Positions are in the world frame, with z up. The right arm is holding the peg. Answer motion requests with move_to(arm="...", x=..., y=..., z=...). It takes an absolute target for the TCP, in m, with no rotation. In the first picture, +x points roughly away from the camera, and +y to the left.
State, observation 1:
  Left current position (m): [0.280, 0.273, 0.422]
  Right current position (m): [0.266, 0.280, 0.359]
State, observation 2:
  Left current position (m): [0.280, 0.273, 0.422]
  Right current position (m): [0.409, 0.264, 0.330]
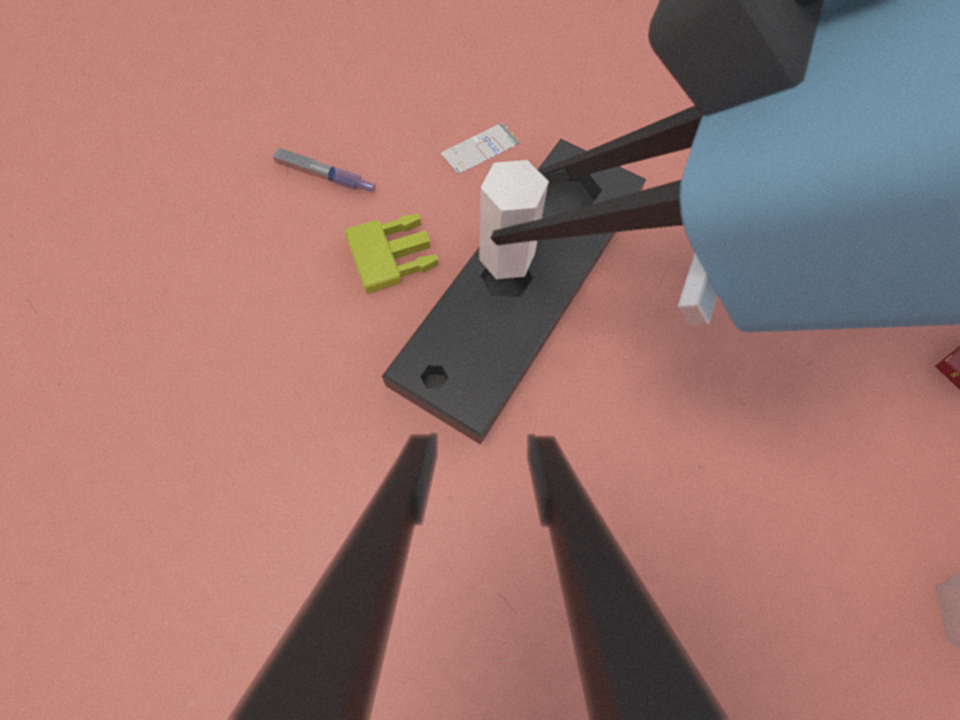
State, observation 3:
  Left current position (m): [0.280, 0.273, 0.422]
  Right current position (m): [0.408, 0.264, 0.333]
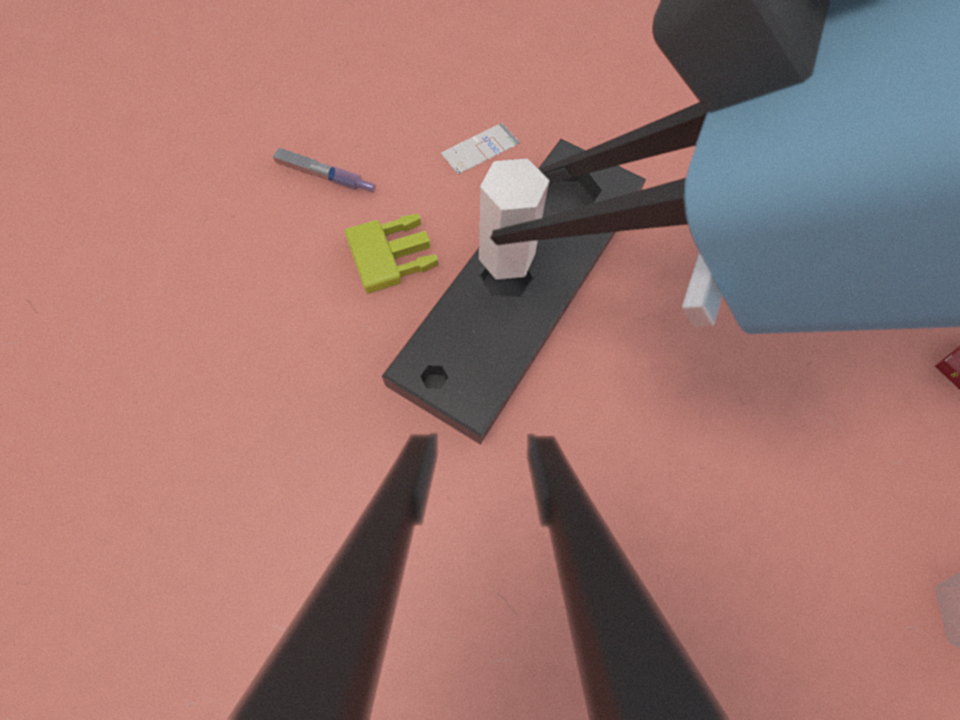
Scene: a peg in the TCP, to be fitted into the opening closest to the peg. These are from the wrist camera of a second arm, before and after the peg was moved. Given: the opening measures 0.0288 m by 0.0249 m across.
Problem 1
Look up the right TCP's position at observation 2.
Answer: [0.409, 0.264, 0.330]
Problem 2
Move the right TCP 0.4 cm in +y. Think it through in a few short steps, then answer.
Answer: Now at [0.408, 0.264, 0.333]
Move by [0.000, 0.004, 0.000]
x: 0.408 + 0.000 = 0.408
y: 0.264 + 0.004 = 0.268
z: 0.333 + 0.000 = 0.333
Answer: move_to(arm="right", x=0.408, y=0.268, z=0.333)
